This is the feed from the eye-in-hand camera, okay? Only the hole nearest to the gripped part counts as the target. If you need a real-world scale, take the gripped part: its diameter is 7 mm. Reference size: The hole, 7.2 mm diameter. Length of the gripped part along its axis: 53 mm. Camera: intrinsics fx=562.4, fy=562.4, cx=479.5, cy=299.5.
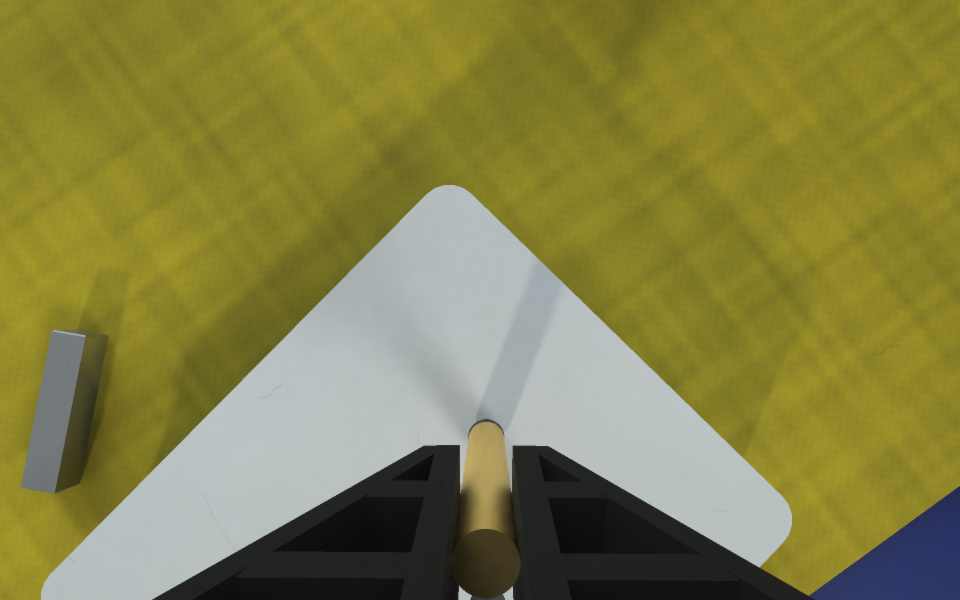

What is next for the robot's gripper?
It's lined up and straight, so slide it straight in.
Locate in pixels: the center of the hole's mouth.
[486, 437]
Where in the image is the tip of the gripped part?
[486, 439]
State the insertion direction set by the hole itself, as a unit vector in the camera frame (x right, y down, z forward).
[0.01, 0.04, 1.00]
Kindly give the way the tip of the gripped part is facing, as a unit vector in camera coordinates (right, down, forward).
[0.01, 0.01, 1.00]
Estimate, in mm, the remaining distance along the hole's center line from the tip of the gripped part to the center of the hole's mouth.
Unclear from nearly end-on: probably 0 to 8 mm. A side view would settle it.
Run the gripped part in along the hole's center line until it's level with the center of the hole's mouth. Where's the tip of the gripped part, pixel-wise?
[486, 437]
